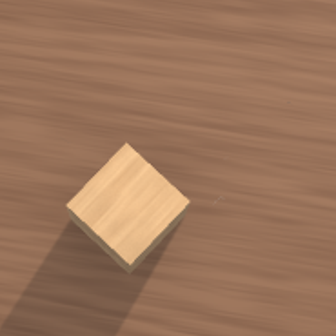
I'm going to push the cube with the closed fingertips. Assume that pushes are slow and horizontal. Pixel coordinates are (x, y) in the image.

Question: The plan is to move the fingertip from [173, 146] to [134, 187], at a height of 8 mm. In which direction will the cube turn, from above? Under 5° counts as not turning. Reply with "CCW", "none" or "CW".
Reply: CCW
